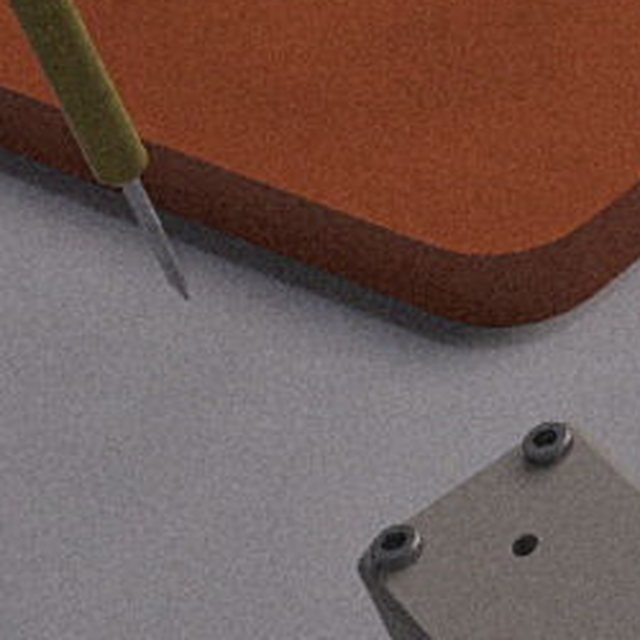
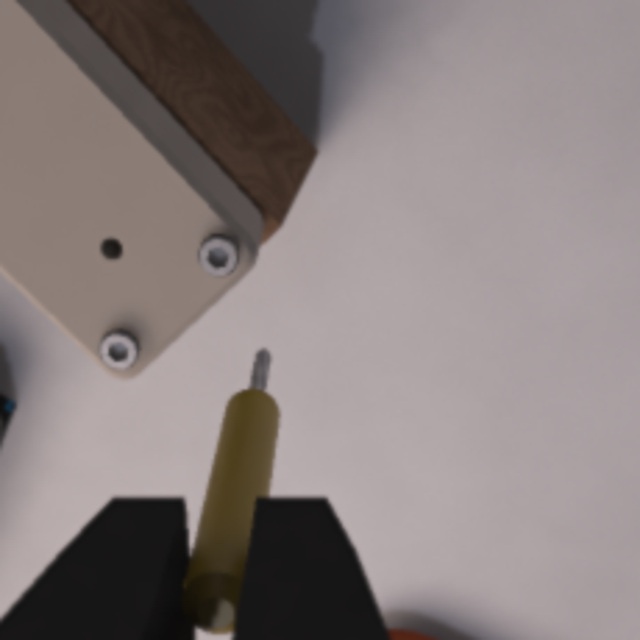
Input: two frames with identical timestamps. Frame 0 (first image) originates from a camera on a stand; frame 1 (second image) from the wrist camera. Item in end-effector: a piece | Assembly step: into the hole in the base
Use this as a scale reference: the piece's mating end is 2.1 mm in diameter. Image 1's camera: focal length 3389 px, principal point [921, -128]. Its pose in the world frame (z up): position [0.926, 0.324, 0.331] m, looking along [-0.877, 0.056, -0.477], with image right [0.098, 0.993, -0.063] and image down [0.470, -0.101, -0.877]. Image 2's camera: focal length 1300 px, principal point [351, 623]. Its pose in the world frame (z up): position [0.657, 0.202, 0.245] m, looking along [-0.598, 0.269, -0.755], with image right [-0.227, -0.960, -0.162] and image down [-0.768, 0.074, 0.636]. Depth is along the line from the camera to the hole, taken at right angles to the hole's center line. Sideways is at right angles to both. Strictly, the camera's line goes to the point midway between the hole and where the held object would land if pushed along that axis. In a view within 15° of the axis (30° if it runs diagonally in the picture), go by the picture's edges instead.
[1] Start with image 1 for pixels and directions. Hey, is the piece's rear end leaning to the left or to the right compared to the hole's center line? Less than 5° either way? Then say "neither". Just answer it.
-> neither

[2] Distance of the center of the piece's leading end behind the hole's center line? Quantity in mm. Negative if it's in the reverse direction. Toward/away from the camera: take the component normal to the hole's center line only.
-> 13.5

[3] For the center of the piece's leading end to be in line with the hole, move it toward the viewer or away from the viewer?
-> toward
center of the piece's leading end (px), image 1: [187, 299]
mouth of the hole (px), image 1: [523, 545]
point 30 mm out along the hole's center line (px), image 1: [447, 377]
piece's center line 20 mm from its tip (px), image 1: [126, 175]
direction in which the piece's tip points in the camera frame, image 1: [0.23, 0.79, 0.57]
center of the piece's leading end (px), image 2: [264, 349]
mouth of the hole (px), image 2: [112, 248]
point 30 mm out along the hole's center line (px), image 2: [78, 308]
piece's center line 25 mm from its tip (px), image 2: [250, 427]
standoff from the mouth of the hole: 47.5 mm
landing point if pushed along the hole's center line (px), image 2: [281, 246]
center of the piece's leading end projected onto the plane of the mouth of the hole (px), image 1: [323, 566]
